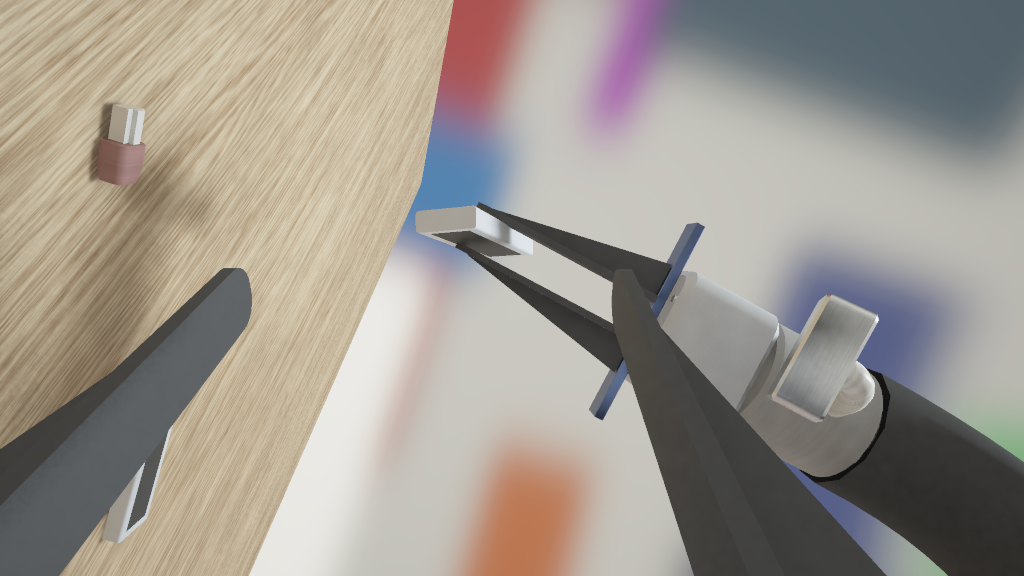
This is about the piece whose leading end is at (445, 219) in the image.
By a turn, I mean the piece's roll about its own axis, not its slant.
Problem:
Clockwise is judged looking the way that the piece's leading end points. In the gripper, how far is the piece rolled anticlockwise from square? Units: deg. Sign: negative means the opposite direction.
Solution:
-29

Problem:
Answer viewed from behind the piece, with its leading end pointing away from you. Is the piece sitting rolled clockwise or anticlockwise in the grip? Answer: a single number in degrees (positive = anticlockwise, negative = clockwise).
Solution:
-29

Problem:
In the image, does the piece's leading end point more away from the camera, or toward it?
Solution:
Toward
